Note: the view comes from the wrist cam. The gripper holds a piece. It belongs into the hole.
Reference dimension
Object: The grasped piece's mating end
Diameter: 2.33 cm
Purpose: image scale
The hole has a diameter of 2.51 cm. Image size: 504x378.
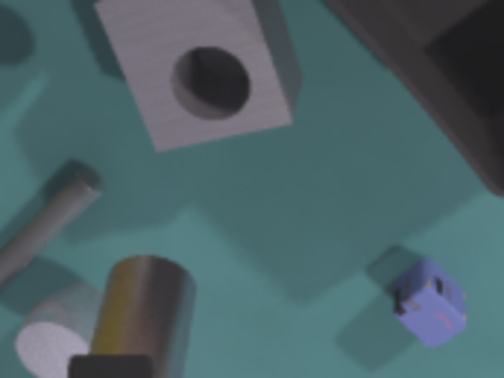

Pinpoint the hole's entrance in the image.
(210, 84)
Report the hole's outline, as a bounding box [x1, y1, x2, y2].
[170, 46, 250, 120]
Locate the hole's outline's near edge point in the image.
(226, 50)
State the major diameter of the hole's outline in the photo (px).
81
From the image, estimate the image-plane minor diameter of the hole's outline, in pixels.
72
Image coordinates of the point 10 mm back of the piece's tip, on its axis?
(145, 316)
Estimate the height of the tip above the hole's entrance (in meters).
0.068
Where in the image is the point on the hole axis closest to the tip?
(154, 187)
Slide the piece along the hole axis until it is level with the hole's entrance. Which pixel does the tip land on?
(205, 165)
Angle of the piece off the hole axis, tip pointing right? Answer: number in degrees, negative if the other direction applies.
-9.7
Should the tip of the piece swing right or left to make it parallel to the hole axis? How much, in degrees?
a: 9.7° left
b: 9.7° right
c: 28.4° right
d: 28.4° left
b
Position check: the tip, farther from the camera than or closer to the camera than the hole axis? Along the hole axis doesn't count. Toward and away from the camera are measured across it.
farther
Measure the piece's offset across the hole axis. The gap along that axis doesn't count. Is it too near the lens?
No
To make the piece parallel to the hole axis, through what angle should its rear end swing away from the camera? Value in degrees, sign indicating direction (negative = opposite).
-9.4
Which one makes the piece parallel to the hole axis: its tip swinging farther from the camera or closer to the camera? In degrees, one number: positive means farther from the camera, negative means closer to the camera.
9.4
